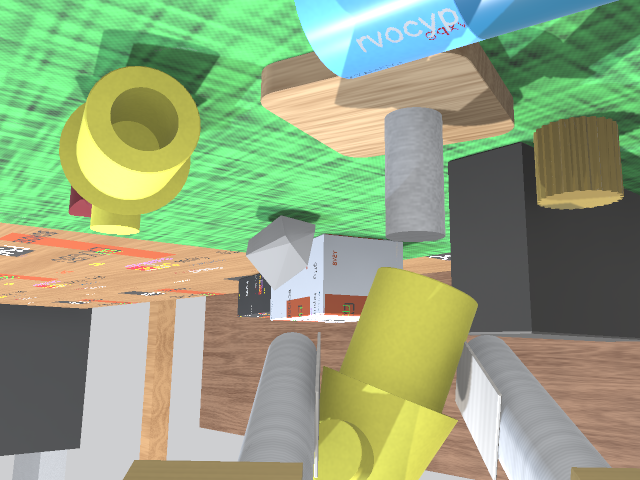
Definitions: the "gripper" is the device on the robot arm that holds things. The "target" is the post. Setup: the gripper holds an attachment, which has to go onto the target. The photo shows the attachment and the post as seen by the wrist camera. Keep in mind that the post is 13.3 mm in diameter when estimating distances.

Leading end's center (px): (427, 286)
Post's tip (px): (415, 236)
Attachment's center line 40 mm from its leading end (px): (363, 465)
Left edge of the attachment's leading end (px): (378, 269)
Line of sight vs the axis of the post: 79°
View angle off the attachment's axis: 80°
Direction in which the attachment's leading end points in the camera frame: [0.37, -0.91, 0.19]
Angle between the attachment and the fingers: 70°
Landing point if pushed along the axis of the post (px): (426, 236)
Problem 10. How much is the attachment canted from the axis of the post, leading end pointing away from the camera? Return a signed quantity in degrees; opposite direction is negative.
4
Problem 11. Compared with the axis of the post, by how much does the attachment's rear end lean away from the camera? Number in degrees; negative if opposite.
-4
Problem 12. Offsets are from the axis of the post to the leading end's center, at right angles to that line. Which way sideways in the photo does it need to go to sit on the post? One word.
left
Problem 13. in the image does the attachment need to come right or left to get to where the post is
left
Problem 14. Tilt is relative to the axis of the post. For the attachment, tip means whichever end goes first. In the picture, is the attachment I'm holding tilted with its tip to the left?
No
